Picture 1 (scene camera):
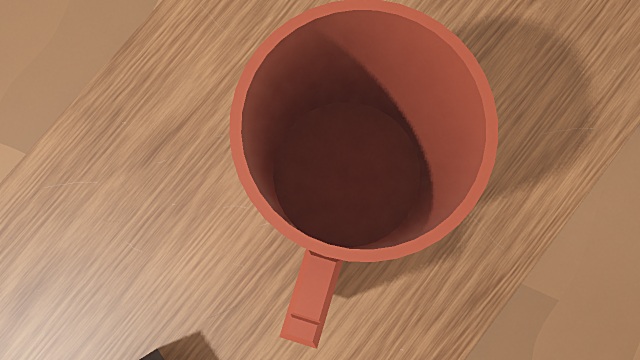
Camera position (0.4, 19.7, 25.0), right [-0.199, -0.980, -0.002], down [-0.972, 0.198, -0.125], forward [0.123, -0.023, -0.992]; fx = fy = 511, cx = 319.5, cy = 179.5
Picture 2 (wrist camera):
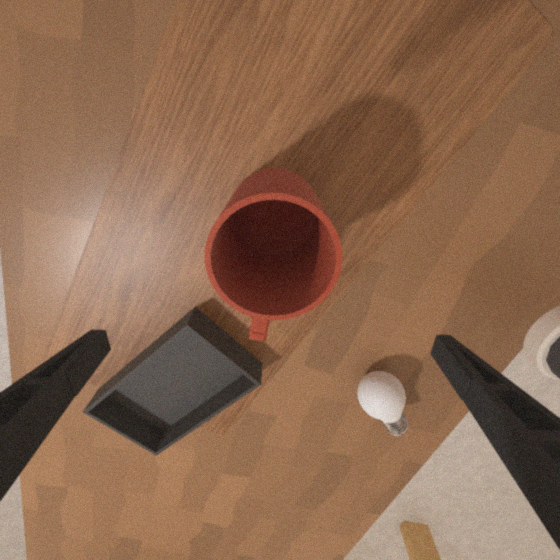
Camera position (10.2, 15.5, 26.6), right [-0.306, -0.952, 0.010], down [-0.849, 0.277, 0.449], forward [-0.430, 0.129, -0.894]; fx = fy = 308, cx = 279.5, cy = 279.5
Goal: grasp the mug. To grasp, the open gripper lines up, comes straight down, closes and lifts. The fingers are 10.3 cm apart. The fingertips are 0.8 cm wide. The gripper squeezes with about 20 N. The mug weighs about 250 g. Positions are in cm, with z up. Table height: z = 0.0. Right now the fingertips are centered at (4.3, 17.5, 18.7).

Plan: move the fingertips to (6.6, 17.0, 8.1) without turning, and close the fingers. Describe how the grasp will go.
It slips out as the fingers close.
